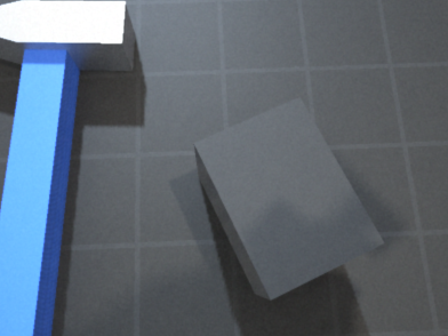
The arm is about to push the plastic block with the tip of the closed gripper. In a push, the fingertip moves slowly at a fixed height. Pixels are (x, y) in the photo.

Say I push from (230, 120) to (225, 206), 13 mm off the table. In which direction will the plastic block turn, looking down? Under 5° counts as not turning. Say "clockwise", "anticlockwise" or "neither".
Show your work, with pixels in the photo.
In the photo, it goes mostly down.
The center of mass is at (275, 203). Projected to the push's height, it's at (271, 208).
The push's line passes left of the center of mass.
Pushing down, left of the center of mass, turns it counterclockwise.
Answer: anticlockwise
